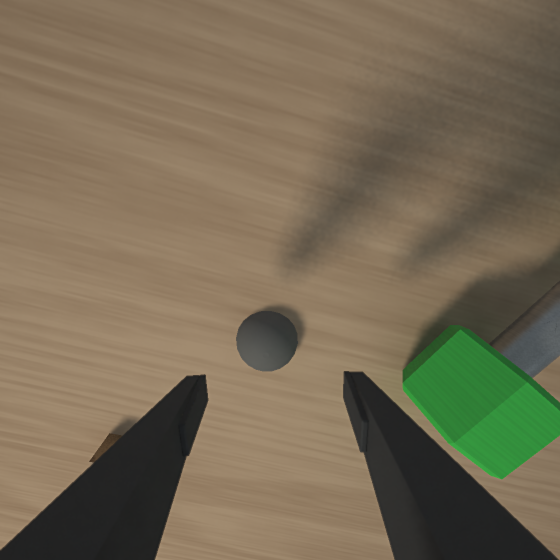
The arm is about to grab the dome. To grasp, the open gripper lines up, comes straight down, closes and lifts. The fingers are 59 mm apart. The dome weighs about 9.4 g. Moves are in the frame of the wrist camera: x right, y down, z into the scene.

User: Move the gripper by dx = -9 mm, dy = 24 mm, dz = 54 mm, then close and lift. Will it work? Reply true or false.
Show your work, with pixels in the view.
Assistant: Open fingertips: (214, 393) and (309, 391)
Their height above the table: 14 mm
Way in: clear.
Between the pads: nothing. They close 8 mm to the side of it.
Answer: false

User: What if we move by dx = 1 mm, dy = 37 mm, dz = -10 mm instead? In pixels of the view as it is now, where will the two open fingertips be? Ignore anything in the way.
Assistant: (204, 488) and (351, 485)

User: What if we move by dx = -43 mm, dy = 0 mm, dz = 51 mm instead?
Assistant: (157, 356) and (254, 354)
